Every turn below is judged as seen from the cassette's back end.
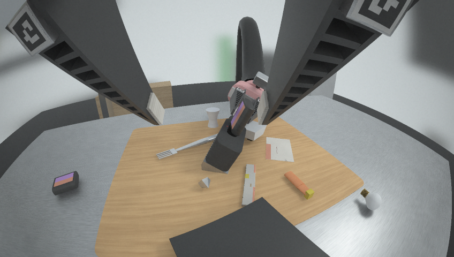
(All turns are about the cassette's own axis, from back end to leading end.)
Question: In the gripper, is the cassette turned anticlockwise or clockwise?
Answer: Anticlockwise
